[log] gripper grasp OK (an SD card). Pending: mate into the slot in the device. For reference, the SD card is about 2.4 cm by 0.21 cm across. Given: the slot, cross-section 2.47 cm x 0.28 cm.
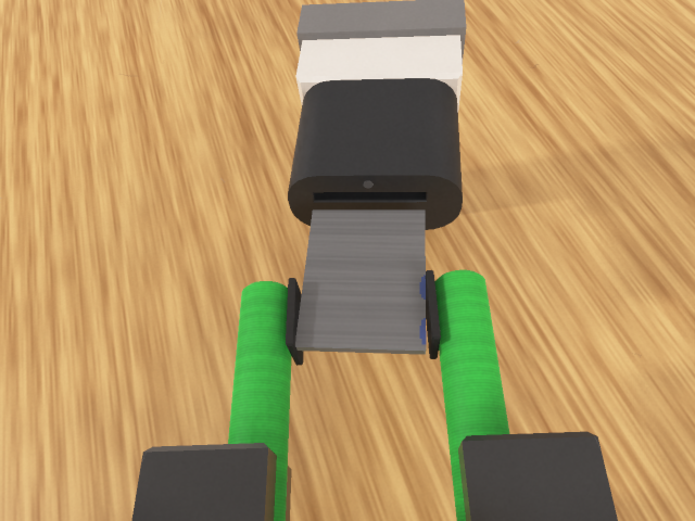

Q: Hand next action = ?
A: It's lined up and straight, so push it straight in.

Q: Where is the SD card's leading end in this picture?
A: (368, 212)

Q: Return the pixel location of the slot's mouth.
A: (369, 197)

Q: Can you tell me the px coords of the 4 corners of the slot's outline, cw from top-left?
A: (312, 193), (426, 193), (426, 201), (314, 201)

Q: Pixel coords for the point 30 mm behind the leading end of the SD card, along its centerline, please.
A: (360, 340)

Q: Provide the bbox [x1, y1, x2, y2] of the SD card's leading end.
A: [312, 209, 425, 215]

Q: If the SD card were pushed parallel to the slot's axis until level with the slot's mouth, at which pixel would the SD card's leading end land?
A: (369, 197)

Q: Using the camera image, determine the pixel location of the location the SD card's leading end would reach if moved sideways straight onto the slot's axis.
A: (368, 212)
